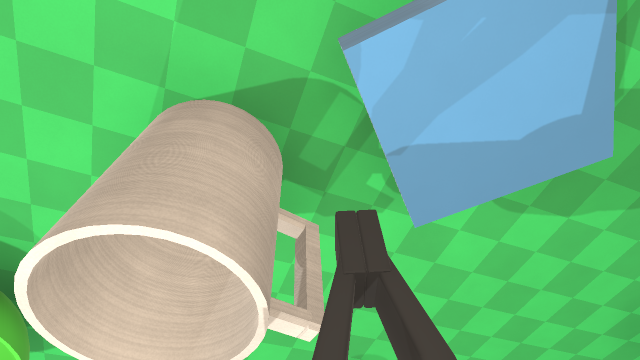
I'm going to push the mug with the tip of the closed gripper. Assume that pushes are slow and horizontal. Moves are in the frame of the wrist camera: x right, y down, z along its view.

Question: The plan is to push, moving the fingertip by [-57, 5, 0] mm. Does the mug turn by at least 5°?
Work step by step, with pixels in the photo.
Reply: The push goes from [354, 229] to [225, 241].
In the photo, it goes mostly left.
The center of mass is at [206, 216]. Projected to the push's height, it's at [196, 243].
The push's line passes through the center of mass.
Pushing left, through the center of mass, slides it with almost no turn.
Answer: No
